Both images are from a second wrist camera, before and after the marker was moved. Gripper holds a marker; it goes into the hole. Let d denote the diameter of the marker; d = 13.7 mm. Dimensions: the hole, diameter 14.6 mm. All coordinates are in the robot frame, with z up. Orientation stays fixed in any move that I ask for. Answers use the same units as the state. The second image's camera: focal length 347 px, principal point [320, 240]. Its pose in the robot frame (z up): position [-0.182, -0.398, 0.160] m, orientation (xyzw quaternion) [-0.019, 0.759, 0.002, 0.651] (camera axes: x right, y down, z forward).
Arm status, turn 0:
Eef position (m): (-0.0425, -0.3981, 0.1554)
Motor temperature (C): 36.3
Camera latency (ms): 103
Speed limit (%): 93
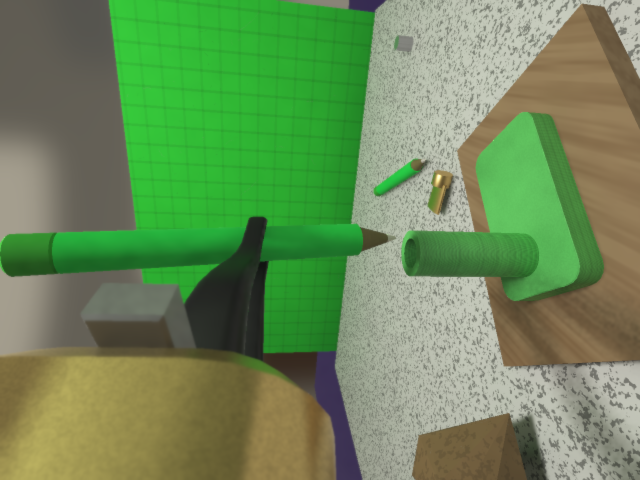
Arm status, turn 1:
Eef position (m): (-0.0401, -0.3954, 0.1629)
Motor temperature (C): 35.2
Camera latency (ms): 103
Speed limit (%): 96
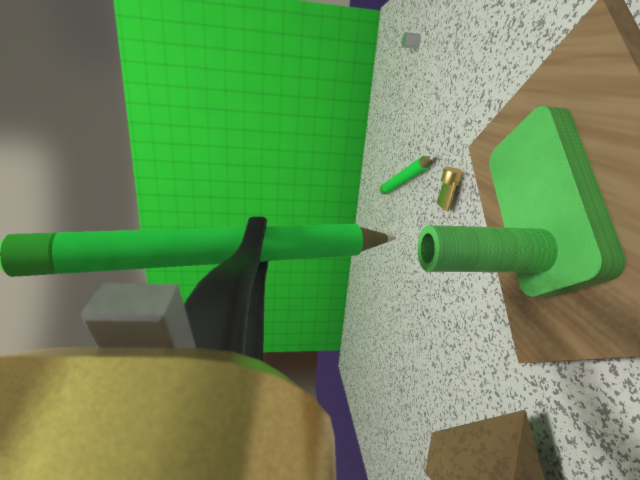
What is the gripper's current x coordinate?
-0.0401 m
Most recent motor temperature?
35.2 C
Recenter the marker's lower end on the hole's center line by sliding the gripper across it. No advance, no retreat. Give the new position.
(-0.0327, -0.3906, 0.1629)
